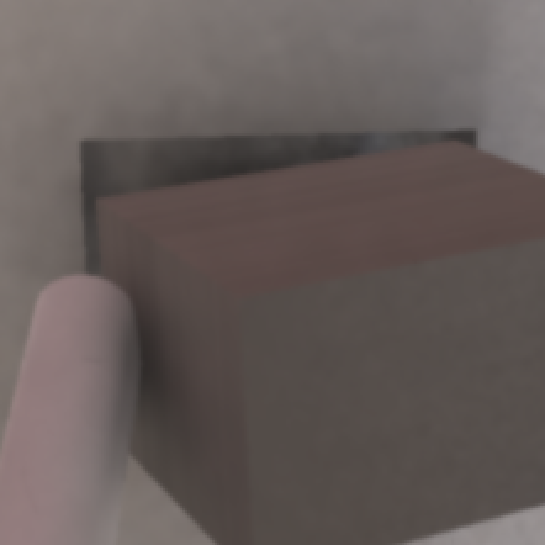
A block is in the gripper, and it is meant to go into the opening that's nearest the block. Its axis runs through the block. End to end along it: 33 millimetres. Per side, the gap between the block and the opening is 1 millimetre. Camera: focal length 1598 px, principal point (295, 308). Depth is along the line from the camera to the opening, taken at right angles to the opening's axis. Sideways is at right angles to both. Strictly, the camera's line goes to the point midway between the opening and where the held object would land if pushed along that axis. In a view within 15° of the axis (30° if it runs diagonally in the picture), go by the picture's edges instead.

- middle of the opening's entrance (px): (282, 259)
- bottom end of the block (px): (289, 287)
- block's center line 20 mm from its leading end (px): (386, 348)
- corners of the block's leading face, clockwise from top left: (95, 199), (455, 140), (456, 362), (116, 440)
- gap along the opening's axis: 7 mm
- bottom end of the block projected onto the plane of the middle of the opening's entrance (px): (280, 266)
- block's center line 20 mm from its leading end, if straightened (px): (319, 352)
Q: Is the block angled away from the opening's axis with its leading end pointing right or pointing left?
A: left
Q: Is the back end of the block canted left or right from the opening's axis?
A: right
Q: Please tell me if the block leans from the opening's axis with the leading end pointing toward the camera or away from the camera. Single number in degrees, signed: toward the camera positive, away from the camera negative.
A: 8
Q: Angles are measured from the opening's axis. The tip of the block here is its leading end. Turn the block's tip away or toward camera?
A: away
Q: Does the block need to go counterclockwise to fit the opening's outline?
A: No
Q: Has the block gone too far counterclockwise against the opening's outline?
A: Yes
